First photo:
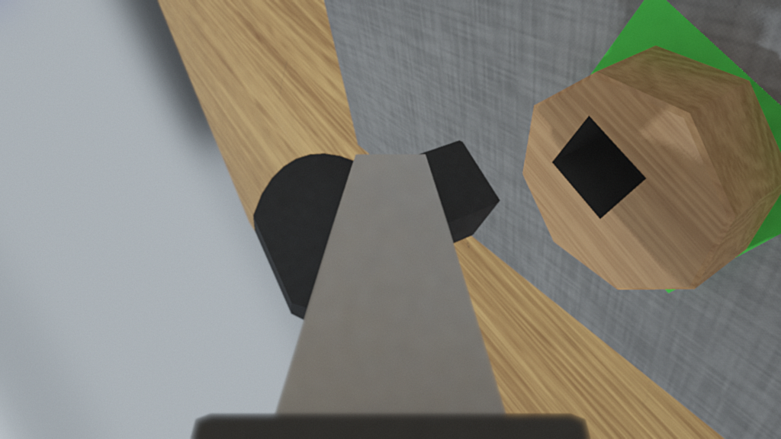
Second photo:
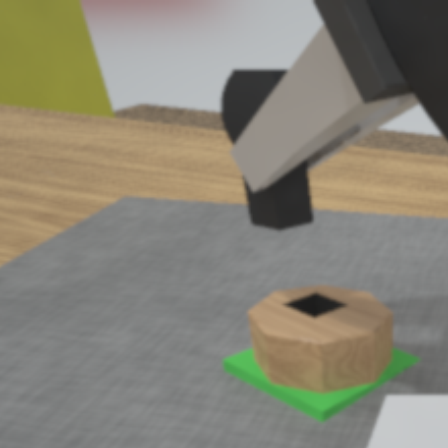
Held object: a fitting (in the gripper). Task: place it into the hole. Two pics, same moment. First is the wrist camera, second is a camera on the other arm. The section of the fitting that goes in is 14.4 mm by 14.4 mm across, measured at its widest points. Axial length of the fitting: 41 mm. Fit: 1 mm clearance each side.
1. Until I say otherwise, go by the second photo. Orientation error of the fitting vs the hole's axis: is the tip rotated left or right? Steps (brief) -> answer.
Tip at [282, 223]
30 mm back along its center line: [266, 115]
If it were straight, that would be at [272, 115]
The difference has a component of 6.3 px left
At about 3.5 px/mm, that's 6.3 / 3.5 = 1.8 mm
Its rear end leans asin(1.8 / 30) = 3° that way, so its tip points right
=> Right
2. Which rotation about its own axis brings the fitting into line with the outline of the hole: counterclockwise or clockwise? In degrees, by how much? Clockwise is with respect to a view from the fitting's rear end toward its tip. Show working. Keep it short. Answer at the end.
Across its tip, its midline runs from [265, 227] to [299, 220]
Matched to the hole, that would run from [266, 227] to [298, 220]
So it's rolled about 2° clockwise
=> 2° counterclockwise
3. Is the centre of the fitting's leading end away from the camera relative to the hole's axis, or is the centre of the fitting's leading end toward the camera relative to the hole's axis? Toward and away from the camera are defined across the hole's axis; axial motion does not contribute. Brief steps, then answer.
The second photo: tip at [282, 223], hole at [315, 304]
The first photo: tip at [469, 188], hole at [594, 169]
Let g be the gap along the axis, d the offset away from the second photo's camera, and s the offset to the right in the second photo
s ≈ -8.7 mm
In the second photo it looks 25.2 mm out along the axis: 0.93 g + 0.37 d + 0.01 s = 25.2
In the first photo it looks -8.7 mm across the axis (down is positive): -0.89 d + 0.46 s = -8.7
Solving: g = 25.1 mm, d = 5.3 mm
=> Away
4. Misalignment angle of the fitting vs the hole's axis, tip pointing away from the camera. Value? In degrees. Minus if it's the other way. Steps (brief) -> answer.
If it were straight, the fitting would be seen about 75° from end-on
It's seen about 79° from end-on
Its rear end leans 79 - 75 = 4° away from the camera, so its tip points toward the camera
=> -4
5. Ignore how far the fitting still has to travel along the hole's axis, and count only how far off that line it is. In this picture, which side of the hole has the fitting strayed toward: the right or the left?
It has strayed toward the left.
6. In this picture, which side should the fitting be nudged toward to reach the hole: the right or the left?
It should be nudged toward the right.
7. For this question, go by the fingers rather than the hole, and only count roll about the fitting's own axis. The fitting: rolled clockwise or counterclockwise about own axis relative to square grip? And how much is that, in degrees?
20° clockwise
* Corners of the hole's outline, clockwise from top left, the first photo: [589, 115], [646, 178], [600, 219], [551, 162]
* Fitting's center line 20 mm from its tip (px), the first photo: [380, 222]
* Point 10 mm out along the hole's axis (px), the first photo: [560, 188]
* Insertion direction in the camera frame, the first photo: [0.83, -0.41, 0.39]
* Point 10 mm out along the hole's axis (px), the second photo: [313, 276]
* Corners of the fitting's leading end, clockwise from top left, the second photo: [252, 225], [285, 217], [312, 222], [279, 230]
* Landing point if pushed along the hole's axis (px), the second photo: [289, 299]
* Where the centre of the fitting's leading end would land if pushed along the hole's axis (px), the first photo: [557, 144]
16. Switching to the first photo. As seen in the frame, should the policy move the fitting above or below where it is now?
Below
